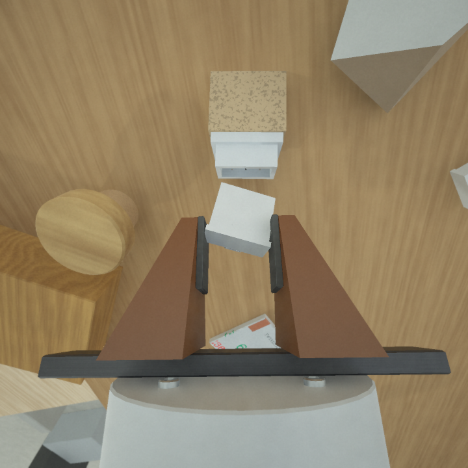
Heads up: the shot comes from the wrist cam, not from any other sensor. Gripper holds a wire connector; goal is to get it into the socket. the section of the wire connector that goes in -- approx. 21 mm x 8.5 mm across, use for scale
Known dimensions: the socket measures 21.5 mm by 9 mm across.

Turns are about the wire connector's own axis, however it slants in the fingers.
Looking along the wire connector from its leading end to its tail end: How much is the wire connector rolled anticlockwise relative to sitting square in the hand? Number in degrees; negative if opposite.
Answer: 13
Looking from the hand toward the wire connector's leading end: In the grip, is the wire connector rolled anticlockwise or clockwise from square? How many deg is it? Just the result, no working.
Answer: clockwise, 13°
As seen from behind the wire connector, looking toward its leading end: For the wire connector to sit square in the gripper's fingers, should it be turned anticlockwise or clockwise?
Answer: anticlockwise
